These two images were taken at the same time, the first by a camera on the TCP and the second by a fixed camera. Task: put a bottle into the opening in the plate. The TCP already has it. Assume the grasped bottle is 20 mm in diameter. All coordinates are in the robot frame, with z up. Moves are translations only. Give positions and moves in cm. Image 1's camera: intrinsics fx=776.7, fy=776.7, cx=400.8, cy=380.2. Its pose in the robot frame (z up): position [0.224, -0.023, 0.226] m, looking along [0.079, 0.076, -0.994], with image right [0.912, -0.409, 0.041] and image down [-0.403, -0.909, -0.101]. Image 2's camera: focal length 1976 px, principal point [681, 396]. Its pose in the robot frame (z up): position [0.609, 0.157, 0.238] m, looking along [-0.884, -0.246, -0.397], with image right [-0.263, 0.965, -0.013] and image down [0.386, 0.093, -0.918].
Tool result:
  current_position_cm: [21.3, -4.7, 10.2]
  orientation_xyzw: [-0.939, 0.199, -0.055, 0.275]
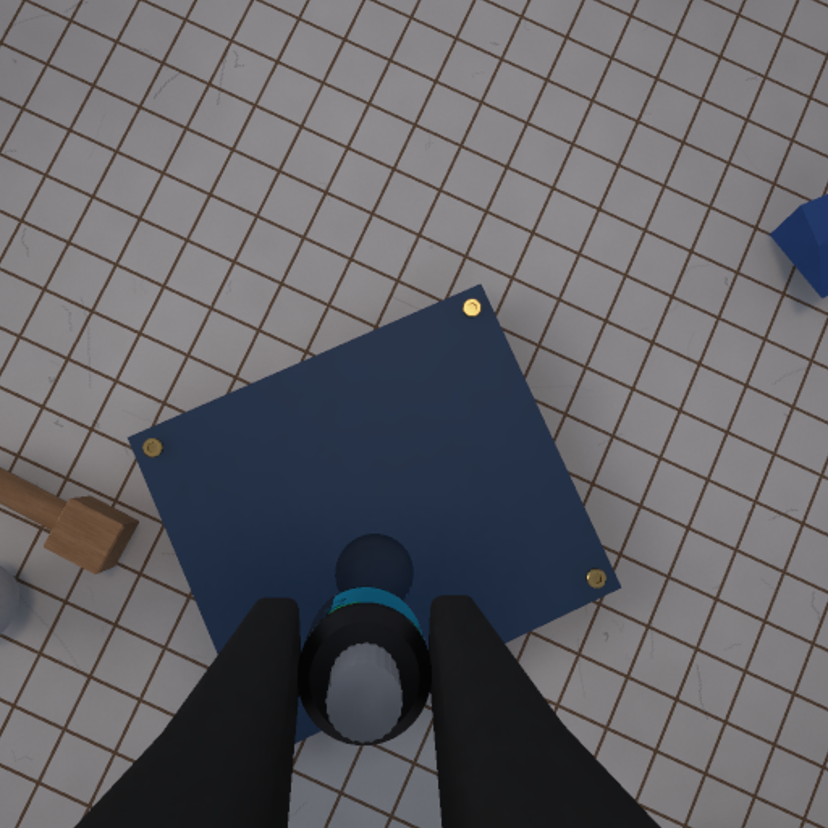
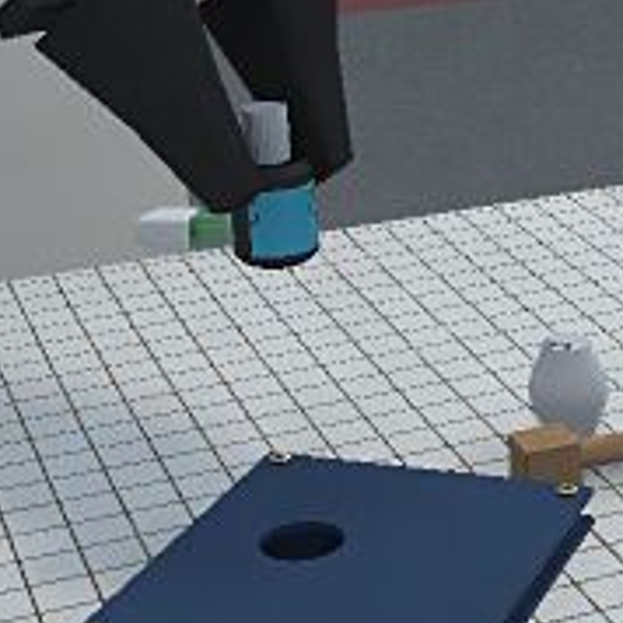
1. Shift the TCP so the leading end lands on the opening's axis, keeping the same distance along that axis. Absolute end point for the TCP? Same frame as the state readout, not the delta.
[21.6, -4.7, 10.2]

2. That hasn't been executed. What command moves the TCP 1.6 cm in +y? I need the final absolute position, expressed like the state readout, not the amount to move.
[21.3, -3.1, 10.2]
